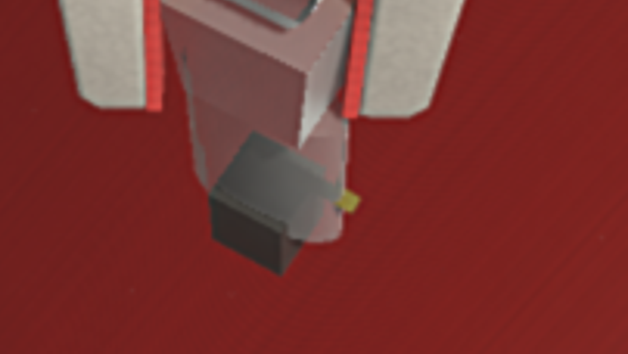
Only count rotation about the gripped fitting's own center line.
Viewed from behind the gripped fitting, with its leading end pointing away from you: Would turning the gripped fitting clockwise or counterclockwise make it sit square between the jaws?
counterclockwise
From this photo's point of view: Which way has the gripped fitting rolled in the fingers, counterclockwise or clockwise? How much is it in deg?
clockwise, 29.3°
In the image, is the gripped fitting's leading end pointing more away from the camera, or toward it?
away
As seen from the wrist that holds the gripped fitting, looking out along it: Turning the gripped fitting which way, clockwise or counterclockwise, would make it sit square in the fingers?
counterclockwise
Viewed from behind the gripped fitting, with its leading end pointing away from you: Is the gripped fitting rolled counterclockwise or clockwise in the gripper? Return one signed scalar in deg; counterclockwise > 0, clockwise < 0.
-29.3
